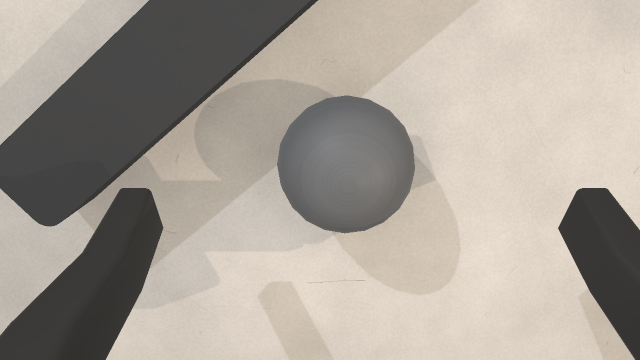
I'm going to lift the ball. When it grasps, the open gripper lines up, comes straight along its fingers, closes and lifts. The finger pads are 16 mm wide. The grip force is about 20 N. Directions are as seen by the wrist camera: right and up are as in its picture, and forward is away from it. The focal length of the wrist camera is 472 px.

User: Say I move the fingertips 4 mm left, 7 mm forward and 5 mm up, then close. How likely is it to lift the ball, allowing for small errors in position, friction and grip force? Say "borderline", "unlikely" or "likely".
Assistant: borderline

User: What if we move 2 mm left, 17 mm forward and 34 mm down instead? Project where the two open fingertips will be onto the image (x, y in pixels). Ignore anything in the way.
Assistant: (170, 320) and (531, 321)

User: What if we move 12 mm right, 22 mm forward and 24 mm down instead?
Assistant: (220, 285) and (567, 285)

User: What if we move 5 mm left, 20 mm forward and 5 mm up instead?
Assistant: (163, 189) and (514, 189)

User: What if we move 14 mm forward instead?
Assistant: (174, 206) and (541, 206)

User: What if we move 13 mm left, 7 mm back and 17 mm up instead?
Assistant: (95, 142) and (529, 142)

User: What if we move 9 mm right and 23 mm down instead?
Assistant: (190, 299) and (600, 300)

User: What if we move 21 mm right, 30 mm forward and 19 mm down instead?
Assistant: (255, 264) and (584, 264)
